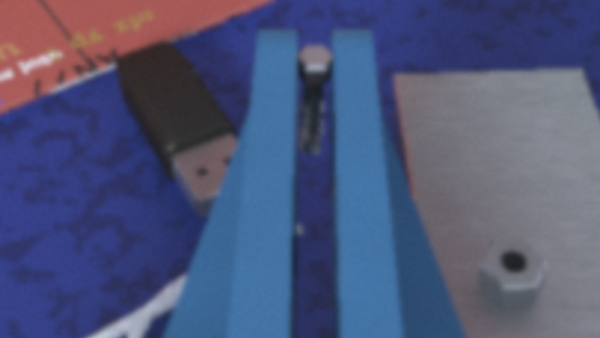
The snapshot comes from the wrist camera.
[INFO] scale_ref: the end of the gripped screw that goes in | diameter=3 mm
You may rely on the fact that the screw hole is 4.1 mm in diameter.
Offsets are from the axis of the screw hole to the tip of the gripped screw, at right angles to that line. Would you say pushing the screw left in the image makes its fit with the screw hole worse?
Yes
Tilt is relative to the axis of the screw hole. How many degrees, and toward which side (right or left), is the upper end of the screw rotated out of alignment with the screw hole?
3° to the right
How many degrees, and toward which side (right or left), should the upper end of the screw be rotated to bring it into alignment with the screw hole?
3° to the left
